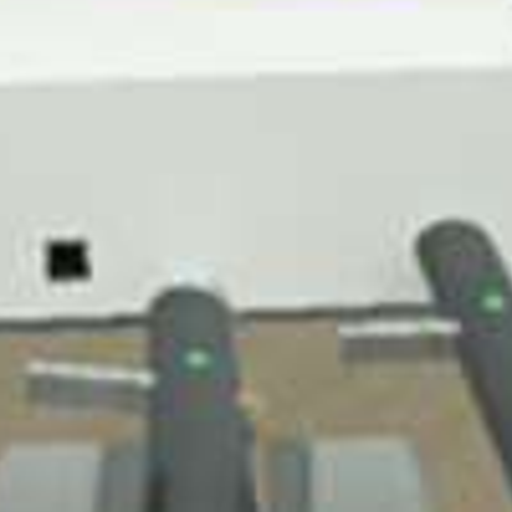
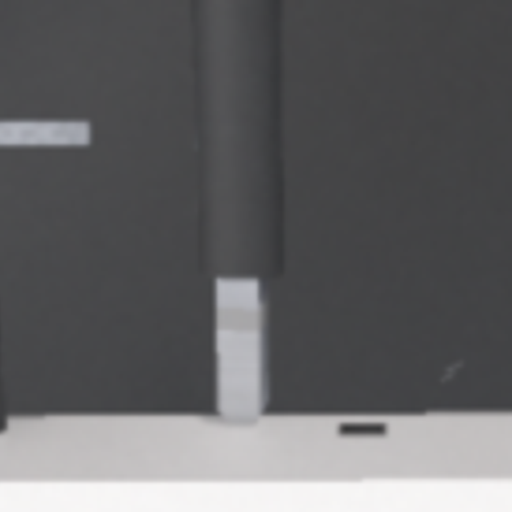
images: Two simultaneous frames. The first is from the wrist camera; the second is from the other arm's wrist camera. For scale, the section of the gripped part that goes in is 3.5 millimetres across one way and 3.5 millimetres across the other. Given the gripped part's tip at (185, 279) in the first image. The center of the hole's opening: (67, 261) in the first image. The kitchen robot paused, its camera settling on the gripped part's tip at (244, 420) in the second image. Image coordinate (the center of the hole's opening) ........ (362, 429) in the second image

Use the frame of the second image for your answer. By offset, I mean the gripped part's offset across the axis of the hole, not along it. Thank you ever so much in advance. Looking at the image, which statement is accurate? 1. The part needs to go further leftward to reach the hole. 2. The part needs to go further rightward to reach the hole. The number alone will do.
2
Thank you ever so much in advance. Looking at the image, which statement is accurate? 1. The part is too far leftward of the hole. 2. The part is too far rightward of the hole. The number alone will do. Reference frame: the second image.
1
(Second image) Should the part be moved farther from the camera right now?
No
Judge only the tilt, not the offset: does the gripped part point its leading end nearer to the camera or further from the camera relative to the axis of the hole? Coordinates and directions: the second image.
Further
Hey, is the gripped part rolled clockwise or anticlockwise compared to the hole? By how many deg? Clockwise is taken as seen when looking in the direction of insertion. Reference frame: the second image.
Unclear from this view: somewhere between 28 degrees clockwise and 3 degrees anticlockwise. I'd look again from closer, or from another side.
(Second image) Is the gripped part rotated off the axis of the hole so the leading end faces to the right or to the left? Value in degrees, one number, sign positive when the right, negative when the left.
-1
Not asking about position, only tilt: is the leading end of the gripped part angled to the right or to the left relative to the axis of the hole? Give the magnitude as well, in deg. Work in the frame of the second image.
Left, 1 degree
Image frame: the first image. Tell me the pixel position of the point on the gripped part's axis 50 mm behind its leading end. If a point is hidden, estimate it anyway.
(198, 451)
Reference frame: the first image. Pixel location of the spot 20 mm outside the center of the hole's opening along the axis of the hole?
(66, 338)
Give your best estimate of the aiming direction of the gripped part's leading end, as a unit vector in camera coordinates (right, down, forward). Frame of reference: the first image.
[-0.05, -0.28, 0.96]
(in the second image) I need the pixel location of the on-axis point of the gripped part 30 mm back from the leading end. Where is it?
(237, 57)
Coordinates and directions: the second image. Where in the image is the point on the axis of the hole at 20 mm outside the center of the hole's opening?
(360, 188)
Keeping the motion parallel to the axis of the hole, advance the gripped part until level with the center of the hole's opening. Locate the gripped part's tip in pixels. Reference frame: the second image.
(244, 423)
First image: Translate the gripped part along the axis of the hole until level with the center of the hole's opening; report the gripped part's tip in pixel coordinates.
(185, 278)
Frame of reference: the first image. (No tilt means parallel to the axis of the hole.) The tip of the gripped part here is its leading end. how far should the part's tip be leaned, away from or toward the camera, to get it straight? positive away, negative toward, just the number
-5°
